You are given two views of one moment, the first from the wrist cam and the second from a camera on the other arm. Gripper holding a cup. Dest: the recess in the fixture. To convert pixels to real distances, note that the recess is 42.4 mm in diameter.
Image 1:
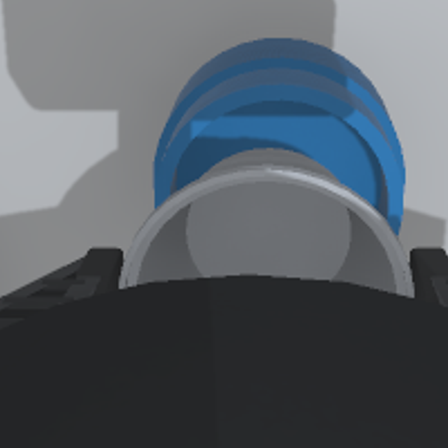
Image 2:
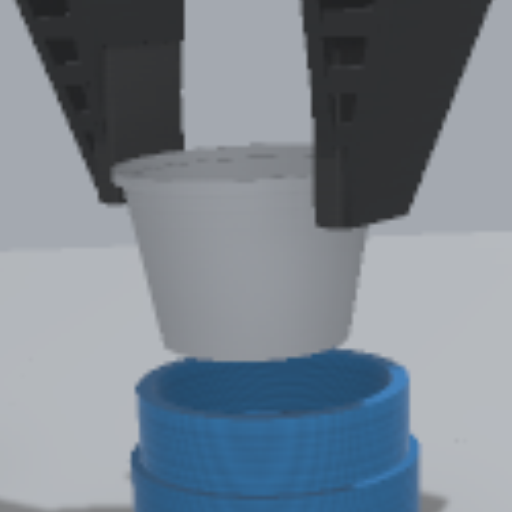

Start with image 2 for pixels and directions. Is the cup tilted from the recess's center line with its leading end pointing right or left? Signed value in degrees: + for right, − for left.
0
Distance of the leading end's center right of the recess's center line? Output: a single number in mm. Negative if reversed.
-2.5
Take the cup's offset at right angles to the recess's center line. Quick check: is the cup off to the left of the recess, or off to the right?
It's off to the left.
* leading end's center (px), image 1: [268, 232]
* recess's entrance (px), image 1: [279, 208]
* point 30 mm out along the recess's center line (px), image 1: [278, 278]
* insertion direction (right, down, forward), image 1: [0.00, -0.45, 0.89]
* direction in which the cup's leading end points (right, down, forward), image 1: [0.00, -0.45, 0.89]
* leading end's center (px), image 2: [255, 337]
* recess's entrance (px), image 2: [271, 379]
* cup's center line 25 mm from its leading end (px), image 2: [250, 191]
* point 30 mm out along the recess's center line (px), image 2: [265, 207]
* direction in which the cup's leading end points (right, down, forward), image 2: [0.05, 0.91, 0.40]
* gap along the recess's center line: 7.7 mm
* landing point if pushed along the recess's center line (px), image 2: [257, 380]
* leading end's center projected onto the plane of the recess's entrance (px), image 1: [269, 216]
